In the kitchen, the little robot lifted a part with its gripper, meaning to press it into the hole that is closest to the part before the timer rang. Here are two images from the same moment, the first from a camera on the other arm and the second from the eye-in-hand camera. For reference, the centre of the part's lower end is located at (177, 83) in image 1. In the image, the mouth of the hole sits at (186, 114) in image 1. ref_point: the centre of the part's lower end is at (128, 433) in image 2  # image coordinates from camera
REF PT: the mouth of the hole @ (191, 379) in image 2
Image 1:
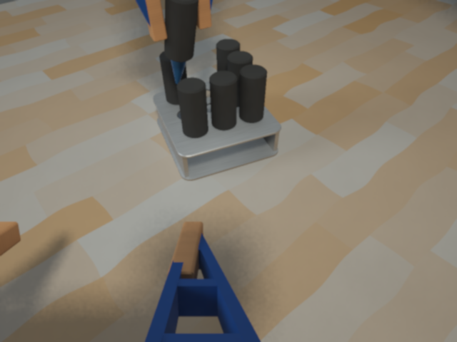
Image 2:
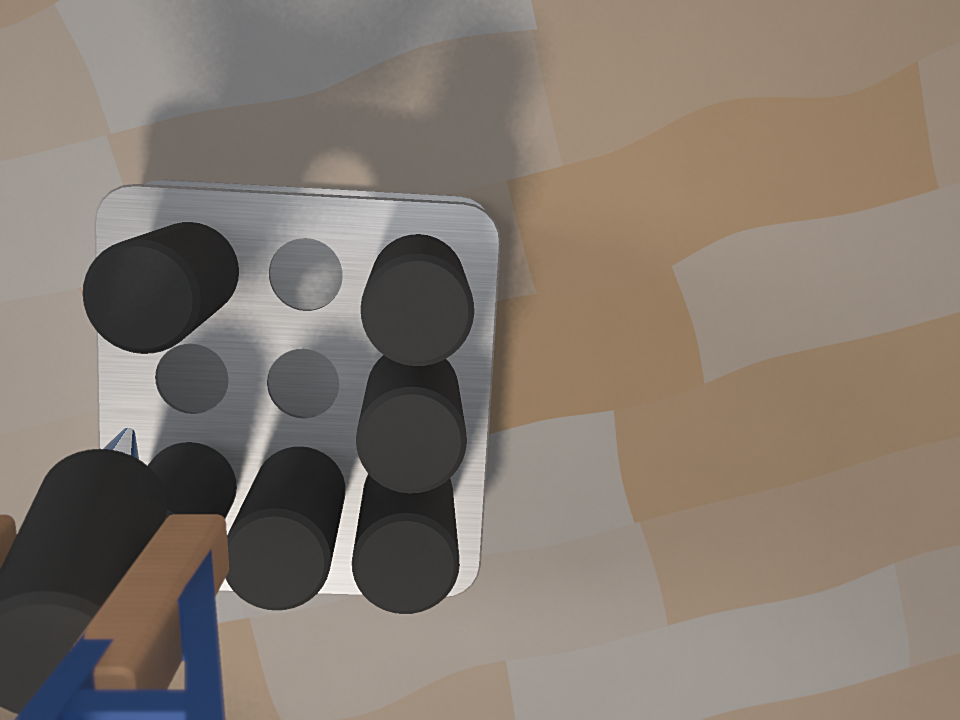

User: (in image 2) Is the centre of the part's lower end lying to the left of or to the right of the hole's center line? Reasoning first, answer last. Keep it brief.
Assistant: Leading end at (128, 433), hole at (191, 379)
Gap along the axis ≈ 28.0 mm
Pushed straight in, it lands at (169, 392)
Its miss has a component of 23.6 px to the left
Scale that way ≈ 5.36 px/mm
Offset = 23.6 / 5.36 = 4.4 mm
Answer: Left

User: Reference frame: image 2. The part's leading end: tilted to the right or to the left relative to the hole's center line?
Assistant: Left

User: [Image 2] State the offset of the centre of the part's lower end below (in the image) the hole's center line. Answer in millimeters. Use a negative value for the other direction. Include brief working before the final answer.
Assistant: Leading end at (128, 433), hole at (191, 379)
Gap along the axis ≈ 28.0 mm
Pushed straight in, it lands at (169, 392)
Its miss has a component of 13.6 px toward the bottom of the picture
Scale that way ≈ 5.15 px/mm
Offset = 13.6 / 5.15 = 2.6 mm
Answer: 2.6

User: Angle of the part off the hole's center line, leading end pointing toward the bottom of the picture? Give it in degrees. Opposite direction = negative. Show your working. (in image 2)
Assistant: Leading end at (128, 433)
50 mm back along its center line: (61, 620)
If it were straight, that would be at (8, 553)
The difference has a component of 71.8 px toward the bottom of the picture
At about 8.01 px/mm, that's 71.8 / 8.01 = 9.0 mm
Its back end leans asin(9.0 / 50) = 10° that way, so its leading end points toward the top of the picture
Answer: -10
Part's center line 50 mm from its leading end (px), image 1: (181, 8)
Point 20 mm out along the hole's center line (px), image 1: (183, 90)
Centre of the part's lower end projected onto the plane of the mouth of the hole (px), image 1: (181, 117)

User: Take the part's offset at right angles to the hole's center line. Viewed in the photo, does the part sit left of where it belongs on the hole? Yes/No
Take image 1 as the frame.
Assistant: Yes

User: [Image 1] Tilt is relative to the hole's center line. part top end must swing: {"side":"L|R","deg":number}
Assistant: {"side":"L","deg":8}
